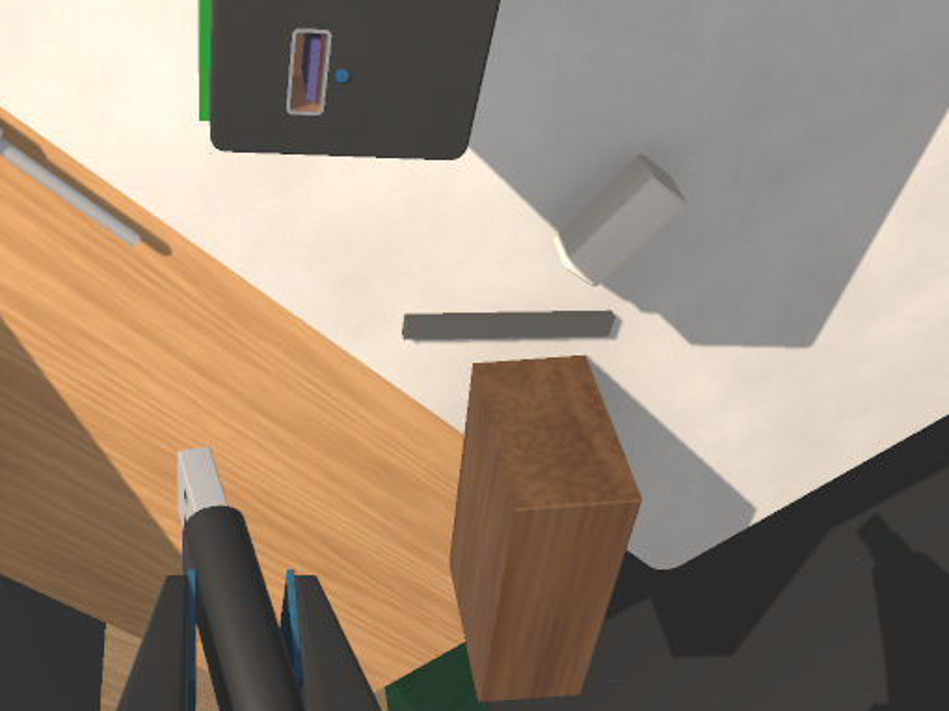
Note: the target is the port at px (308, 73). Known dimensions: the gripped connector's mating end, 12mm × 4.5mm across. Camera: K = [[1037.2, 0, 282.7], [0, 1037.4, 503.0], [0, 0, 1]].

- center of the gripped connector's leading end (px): (193, 477)
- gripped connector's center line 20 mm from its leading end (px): (225, 589)
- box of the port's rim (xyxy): [289, 32, 328, 112]
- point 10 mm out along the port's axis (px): (313, 104)
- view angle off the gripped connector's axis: 48.1 degrees
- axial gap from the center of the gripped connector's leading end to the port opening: 54.7 mm
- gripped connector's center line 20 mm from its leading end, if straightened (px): (193, 592)
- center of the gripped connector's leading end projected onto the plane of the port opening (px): (192, 250)

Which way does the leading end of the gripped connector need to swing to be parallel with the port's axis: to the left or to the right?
right

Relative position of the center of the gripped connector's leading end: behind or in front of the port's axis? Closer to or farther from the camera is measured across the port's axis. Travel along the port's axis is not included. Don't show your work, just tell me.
behind

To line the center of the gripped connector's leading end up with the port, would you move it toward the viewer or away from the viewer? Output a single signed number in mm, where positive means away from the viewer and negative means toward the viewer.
-30.5

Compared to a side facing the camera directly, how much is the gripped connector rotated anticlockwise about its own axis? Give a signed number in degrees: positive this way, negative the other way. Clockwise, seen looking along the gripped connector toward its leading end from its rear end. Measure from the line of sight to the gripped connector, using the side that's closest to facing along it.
-11.7

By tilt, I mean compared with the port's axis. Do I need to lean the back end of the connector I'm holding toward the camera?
Yes.

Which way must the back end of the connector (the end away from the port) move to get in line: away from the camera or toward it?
Toward it
